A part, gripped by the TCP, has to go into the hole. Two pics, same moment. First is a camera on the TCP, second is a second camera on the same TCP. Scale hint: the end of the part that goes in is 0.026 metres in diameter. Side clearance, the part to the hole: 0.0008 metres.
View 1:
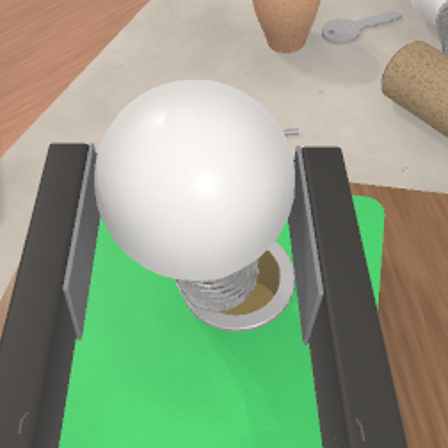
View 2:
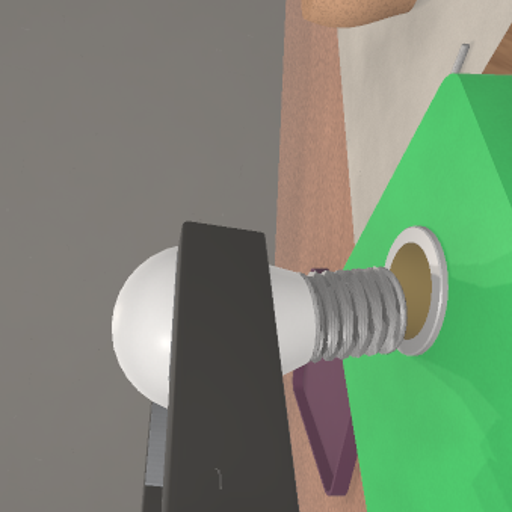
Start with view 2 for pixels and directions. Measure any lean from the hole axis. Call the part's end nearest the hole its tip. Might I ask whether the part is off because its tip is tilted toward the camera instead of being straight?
No

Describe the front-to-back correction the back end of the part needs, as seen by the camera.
Leaning away from the camera

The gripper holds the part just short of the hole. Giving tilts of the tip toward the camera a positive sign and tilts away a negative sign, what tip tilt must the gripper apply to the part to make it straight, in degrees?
+5°

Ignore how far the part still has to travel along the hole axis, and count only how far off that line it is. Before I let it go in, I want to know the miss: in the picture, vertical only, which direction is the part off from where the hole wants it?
Down

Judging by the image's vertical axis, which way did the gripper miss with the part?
Down

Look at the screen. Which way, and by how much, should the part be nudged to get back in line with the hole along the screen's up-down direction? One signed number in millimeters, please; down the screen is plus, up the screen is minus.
-5.4 mm

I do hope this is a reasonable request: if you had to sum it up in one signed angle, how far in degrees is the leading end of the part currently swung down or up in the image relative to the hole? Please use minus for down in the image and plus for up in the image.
+6°

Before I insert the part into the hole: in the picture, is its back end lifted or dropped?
Dropped

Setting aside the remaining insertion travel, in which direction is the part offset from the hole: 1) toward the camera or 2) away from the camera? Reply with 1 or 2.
2

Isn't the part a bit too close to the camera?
No

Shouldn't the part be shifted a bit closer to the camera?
Yes
